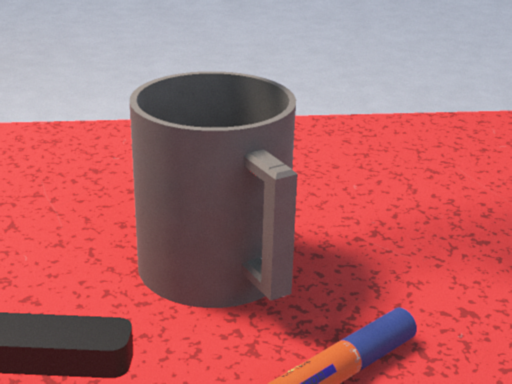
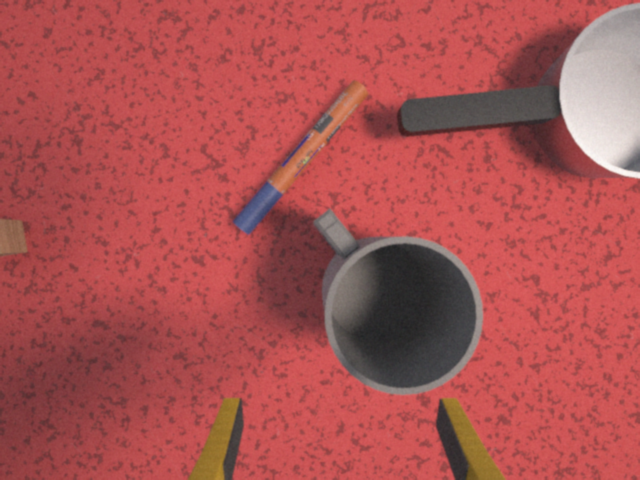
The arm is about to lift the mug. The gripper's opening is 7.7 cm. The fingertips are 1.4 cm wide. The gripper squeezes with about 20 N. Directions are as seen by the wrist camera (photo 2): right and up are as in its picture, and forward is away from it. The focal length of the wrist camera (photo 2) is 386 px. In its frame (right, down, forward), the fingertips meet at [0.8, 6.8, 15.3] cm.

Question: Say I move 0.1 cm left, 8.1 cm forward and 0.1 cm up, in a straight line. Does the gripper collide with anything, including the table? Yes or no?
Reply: Yes
